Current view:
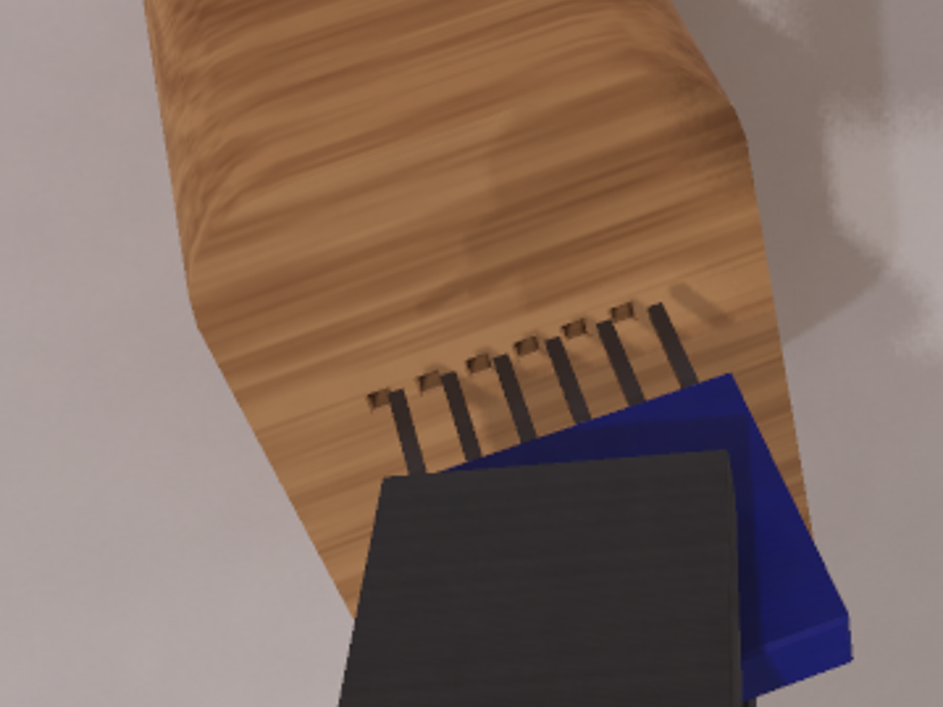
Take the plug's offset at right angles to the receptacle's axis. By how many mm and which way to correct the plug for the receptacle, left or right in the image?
2 mm left

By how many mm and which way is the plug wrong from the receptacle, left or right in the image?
2 mm right

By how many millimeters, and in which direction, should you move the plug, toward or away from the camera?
5 mm away from the camera

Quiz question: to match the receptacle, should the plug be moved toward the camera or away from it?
Away from it

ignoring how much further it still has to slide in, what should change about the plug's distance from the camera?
make it farther

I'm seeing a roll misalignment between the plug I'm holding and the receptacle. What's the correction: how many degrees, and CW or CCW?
2° CCW

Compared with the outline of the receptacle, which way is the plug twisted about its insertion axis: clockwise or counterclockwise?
It's twisted clockwise.

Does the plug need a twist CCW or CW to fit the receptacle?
It needs a 2° twist CCW.
